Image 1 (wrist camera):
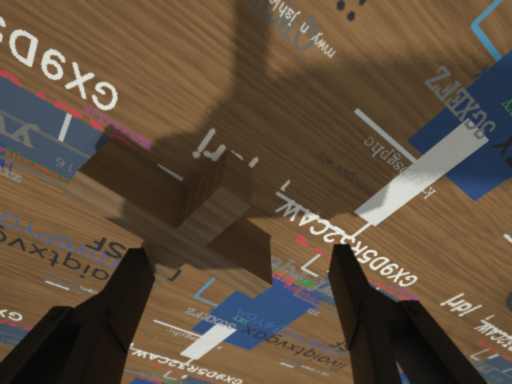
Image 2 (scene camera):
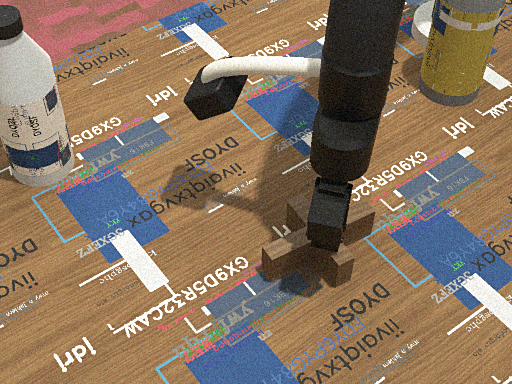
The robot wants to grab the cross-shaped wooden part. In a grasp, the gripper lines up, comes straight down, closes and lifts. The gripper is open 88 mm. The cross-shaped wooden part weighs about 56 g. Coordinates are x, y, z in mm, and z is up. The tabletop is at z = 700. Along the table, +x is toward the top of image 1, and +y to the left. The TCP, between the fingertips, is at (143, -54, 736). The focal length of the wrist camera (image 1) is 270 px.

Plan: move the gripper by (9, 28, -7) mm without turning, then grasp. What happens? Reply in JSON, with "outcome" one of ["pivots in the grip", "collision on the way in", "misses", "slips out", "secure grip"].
{"outcome": "secure grip"}
